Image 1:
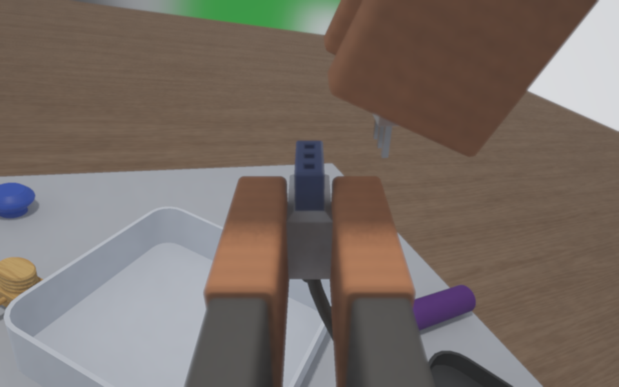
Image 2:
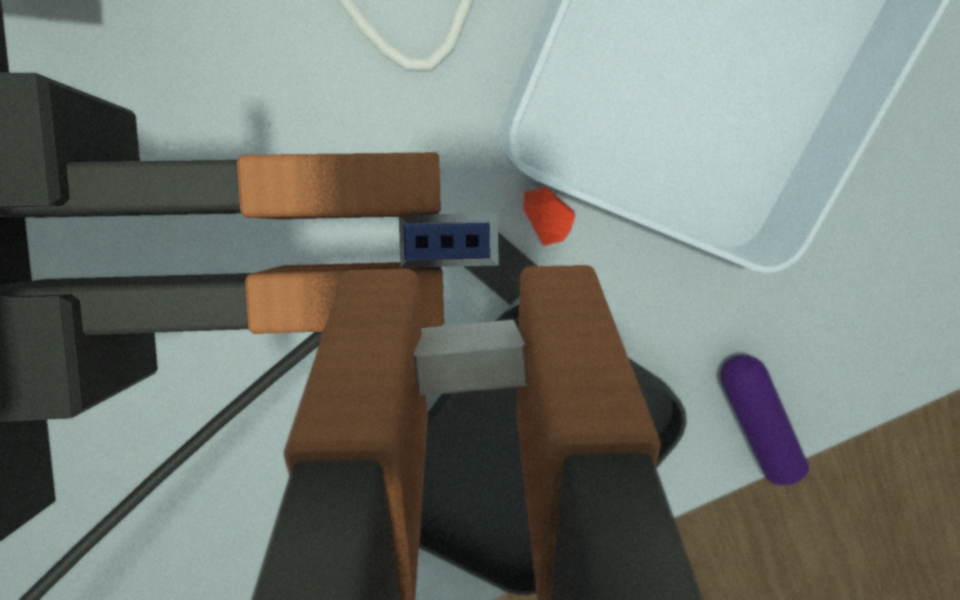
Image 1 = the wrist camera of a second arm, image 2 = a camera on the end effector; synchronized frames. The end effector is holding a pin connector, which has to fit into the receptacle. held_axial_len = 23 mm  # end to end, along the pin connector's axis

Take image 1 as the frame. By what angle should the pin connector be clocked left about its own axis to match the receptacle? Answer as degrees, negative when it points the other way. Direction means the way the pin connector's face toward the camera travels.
+4
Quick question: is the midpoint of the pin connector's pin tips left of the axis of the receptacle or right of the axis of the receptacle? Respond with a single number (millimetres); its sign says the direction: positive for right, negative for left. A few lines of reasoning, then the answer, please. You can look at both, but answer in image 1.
Leading end at (380, 146), receptacle at (309, 155)
Gap along the axis ≈ 0.2 mm
Pushed straight in, it lands at (380, 147)
Its miss has a component of 70.0 px right
Scale that way ≈ 5.68 px/mm
Offset = 70.0 / 5.68 = 12.3 mm
Answer: +12.3
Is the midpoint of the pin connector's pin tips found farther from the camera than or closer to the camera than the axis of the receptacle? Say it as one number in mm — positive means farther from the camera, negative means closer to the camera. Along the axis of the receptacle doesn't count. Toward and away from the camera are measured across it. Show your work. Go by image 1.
Leading end at (380, 146), receptacle at (309, 155)
Gap along the axis ≈ 0.2 mm
Pushed straight in, it lands at (380, 147)
Its miss has a component of 11.4 px farther from the camera
Scale that way ≈ 2.72 px/mm
Offset = 11.4 / 2.72 = 4.2 mm
Answer: +4.2
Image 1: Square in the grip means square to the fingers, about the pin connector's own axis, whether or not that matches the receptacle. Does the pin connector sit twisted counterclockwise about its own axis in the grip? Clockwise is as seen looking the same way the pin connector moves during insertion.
Yes
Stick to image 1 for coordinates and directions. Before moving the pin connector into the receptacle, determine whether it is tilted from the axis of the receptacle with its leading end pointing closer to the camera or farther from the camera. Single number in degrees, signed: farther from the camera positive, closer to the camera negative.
0
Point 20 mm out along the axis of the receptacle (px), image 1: (309, 34)
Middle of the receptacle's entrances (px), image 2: (446, 241)
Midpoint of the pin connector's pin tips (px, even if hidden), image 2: (470, 332)
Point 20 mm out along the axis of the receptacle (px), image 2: (440, 246)
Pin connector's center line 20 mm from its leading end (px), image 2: (470, 363)
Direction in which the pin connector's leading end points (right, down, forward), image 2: [-0.02, -0.12, 0.99]
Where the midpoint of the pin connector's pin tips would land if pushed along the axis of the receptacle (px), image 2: (470, 331)
